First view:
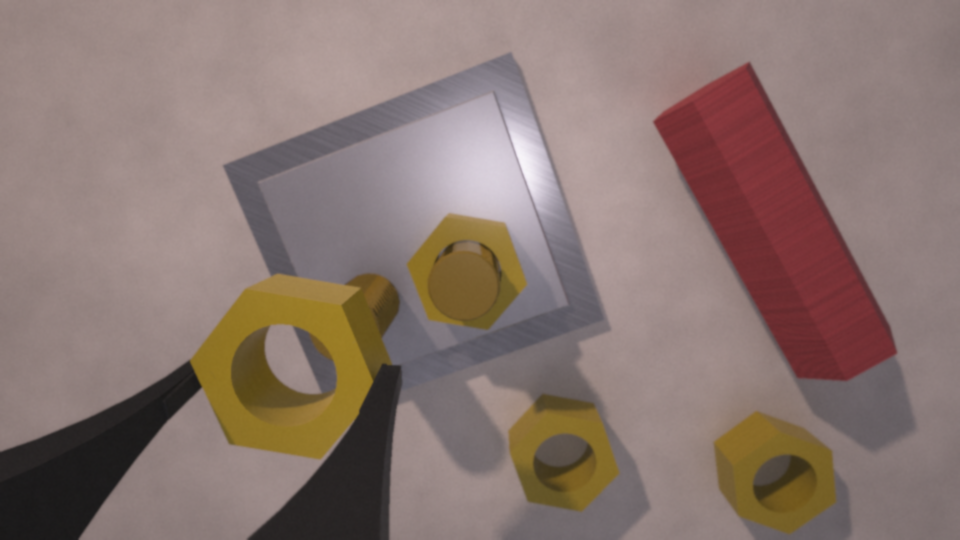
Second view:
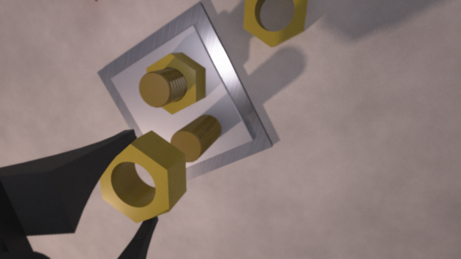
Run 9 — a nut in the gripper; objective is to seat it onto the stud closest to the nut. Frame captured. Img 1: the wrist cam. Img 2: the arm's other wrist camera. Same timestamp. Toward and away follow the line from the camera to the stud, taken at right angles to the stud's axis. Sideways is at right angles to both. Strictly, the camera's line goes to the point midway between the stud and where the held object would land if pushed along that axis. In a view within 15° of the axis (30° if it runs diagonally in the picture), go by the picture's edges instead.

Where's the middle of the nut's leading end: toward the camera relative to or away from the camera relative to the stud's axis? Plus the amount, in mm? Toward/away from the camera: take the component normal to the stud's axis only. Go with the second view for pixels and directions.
Away, 3.2 mm

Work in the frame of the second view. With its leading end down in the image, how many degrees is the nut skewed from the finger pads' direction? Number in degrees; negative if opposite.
4
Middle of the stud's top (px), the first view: [343, 330]
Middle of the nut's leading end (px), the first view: [311, 349]
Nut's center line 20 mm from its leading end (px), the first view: [284, 375]
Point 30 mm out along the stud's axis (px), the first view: [315, 359]
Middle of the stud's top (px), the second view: [185, 146]
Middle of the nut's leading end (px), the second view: [154, 167]
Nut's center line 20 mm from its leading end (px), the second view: [133, 184]
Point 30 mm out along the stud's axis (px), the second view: [163, 165]
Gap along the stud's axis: 33.2 mm
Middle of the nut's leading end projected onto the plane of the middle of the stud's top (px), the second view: [180, 147]
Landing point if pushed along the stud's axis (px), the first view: [342, 319]
